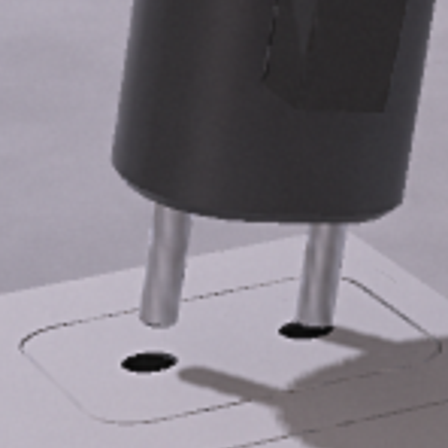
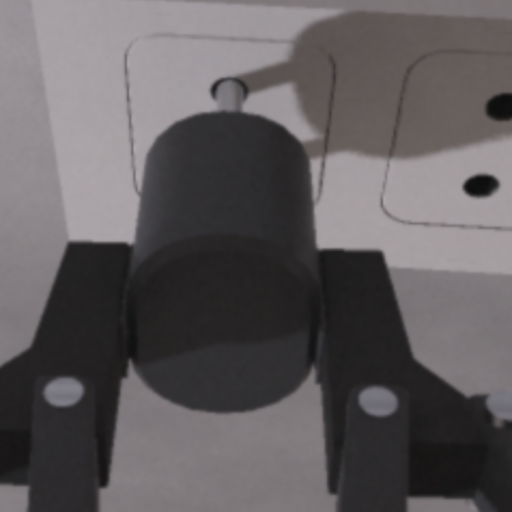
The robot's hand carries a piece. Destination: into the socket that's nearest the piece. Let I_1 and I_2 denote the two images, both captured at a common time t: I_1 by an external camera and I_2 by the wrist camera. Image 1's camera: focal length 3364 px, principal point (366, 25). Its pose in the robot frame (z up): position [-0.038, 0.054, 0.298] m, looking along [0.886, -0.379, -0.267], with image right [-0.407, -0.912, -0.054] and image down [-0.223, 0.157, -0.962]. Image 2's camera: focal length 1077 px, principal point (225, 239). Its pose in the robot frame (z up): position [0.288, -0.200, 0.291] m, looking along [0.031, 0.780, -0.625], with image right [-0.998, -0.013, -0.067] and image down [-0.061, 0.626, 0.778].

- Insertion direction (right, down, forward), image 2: [0.07, -0.78, 0.63]
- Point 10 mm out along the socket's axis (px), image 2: (224, 177)
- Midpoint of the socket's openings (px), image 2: (228, 133)
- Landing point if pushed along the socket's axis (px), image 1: (237, 344)
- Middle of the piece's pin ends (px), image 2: (228, 139)
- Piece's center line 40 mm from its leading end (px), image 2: (223, 302)
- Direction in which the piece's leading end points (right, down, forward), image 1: [-0.15, 0.96, 0.22]
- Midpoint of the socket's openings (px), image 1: (228, 345)
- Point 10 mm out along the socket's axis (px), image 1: (222, 261)
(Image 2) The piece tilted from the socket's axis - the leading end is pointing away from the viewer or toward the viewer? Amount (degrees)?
Away, 12 degrees
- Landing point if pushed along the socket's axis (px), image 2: (229, 129)
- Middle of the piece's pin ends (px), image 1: (235, 323)
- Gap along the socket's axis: 2.5 mm
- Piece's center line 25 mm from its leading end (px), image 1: (268, 108)
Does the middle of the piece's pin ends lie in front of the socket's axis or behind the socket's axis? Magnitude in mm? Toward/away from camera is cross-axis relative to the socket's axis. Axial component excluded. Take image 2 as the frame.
In front, 1.0 mm
